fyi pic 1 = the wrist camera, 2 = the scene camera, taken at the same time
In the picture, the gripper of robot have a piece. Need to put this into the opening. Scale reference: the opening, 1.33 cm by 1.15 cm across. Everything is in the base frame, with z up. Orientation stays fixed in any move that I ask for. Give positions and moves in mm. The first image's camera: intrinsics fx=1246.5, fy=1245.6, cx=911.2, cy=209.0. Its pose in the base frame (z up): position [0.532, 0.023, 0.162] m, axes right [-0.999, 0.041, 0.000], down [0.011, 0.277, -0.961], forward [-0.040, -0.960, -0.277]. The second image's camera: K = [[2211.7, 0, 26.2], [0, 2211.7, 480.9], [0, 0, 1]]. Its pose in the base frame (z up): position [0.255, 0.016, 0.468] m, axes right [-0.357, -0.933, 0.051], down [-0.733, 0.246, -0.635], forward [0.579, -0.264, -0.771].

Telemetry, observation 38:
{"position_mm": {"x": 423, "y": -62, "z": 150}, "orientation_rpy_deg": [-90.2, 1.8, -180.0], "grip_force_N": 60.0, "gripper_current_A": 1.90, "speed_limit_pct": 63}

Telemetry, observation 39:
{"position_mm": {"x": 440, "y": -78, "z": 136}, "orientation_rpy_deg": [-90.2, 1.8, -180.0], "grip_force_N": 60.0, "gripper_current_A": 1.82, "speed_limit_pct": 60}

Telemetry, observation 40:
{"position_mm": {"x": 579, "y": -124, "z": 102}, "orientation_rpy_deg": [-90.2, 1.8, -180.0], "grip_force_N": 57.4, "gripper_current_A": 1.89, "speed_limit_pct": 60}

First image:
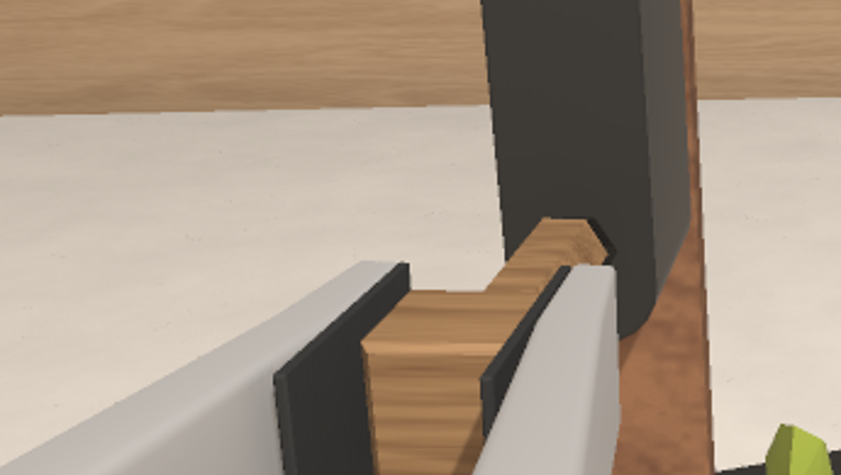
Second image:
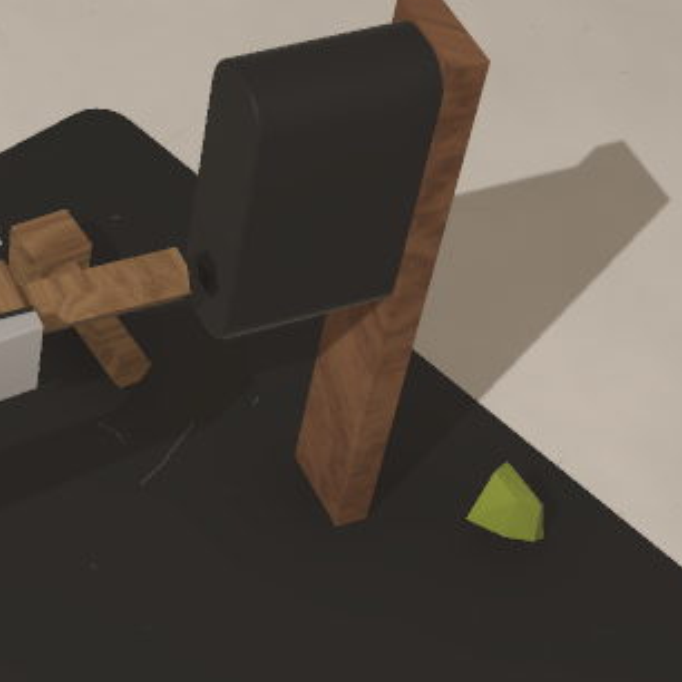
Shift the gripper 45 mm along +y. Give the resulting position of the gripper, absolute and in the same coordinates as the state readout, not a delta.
{"x": 579, "y": -79, "z": 102}
